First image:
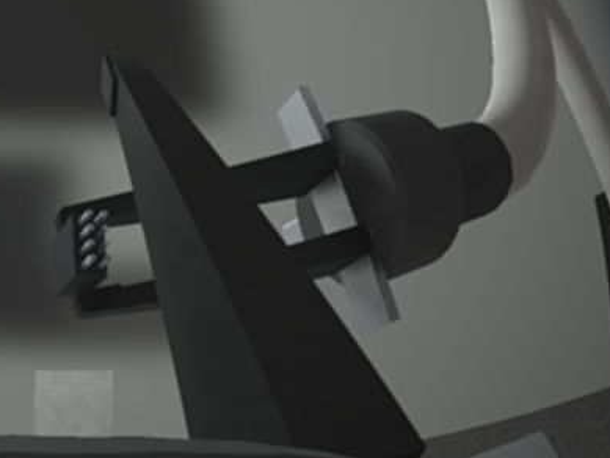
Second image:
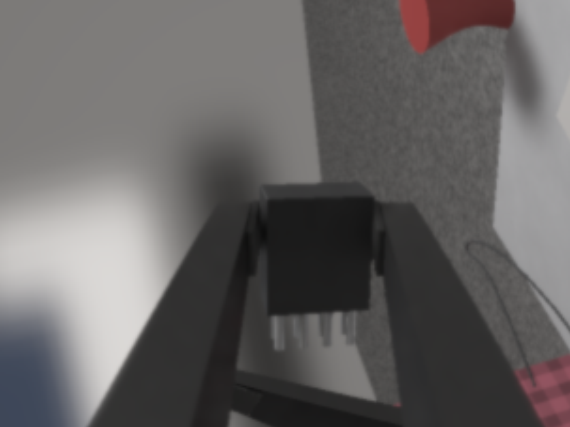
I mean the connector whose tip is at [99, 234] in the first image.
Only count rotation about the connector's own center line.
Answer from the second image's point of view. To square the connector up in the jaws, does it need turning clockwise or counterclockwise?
Clockwise
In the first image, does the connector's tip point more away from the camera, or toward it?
Toward
